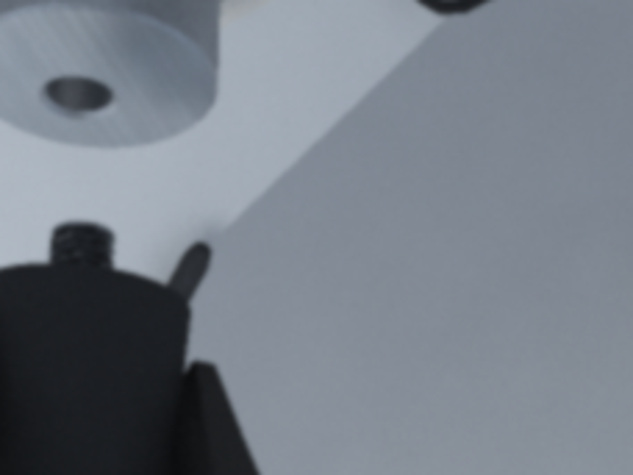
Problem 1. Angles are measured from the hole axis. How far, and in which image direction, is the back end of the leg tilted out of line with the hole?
2° to the right
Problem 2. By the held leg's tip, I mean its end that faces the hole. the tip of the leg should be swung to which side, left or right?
right
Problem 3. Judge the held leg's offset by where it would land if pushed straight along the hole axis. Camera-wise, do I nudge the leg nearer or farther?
farther
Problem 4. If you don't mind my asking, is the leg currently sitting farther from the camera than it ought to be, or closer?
closer
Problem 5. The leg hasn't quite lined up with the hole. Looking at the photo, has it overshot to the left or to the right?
It has overshot to the right.
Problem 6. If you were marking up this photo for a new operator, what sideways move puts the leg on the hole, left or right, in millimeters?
Left, 3.1 mm
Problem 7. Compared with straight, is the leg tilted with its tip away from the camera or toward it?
It's tilted with its tip toward the camera.
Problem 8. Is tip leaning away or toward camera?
toward
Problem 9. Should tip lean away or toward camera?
away
